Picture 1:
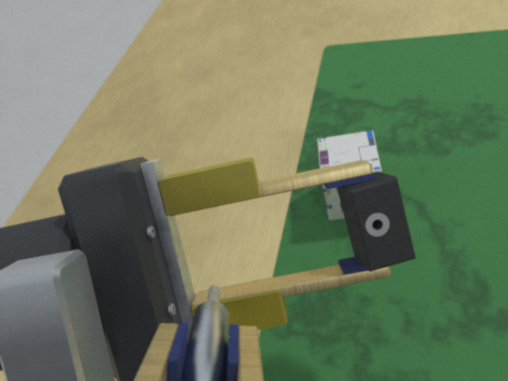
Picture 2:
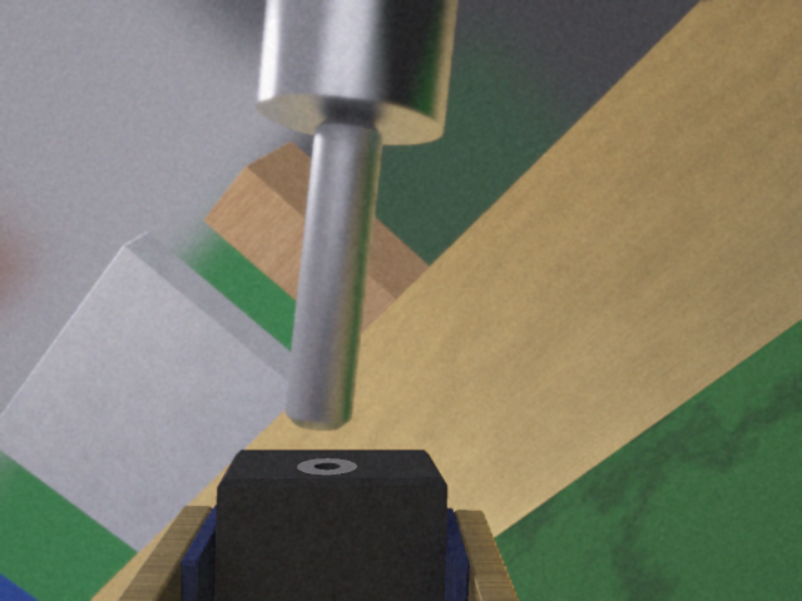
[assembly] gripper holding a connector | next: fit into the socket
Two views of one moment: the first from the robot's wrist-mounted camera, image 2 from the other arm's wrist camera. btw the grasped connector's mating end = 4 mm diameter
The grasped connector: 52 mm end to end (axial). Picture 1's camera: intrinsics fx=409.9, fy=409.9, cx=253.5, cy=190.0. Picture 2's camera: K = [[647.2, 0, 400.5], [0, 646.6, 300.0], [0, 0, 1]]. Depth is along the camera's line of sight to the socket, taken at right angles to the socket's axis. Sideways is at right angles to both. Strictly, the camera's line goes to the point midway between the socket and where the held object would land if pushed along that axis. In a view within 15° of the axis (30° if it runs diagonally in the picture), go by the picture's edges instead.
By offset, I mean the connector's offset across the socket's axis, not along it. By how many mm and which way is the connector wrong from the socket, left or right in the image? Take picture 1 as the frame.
64.4 mm left
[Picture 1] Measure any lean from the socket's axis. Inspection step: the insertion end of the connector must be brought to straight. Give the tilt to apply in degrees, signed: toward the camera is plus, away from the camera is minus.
-4°
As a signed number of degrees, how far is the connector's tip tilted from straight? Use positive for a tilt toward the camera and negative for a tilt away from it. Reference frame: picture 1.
+4°
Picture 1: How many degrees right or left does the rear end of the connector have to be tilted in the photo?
2° right.
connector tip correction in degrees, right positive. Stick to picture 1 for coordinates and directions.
-2
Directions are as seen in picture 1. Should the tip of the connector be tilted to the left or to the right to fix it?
The tip should be tilted to the left.
